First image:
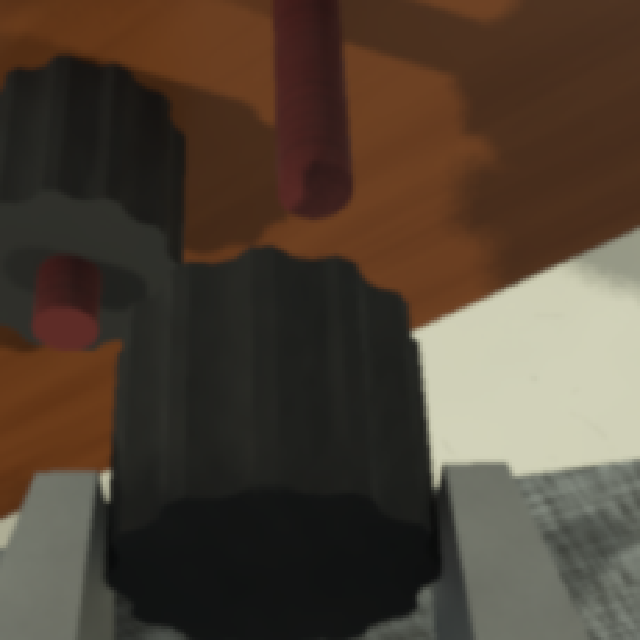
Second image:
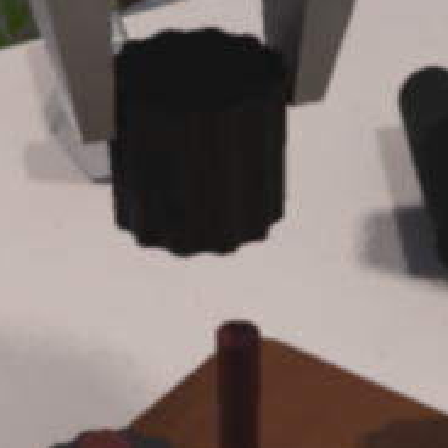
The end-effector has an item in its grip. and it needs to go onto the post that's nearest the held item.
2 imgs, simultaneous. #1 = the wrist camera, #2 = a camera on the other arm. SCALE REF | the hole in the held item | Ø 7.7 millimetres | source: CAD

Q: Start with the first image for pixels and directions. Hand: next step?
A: Move the item 0.5 cm right and 0.3 cm to the far side. Then guide it straight on.
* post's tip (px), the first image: [315, 191]
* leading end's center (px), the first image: [267, 354]
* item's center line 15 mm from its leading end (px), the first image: [270, 499]
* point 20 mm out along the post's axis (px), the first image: [323, 349]
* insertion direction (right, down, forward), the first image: [0.00, -0.86, 0.51]
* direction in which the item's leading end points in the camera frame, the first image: [0.00, -0.86, 0.51]
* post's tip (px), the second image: [237, 333]
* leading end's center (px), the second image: [199, 209]
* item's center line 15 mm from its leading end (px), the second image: [195, 116]
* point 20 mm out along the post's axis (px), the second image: [236, 227]
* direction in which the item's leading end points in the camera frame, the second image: [0.02, 0.68, 0.73]
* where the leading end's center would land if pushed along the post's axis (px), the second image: [203, 330]
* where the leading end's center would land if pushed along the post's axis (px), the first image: [263, 171]
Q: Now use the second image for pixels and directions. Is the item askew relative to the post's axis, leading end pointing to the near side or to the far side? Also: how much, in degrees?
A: 0 degrees
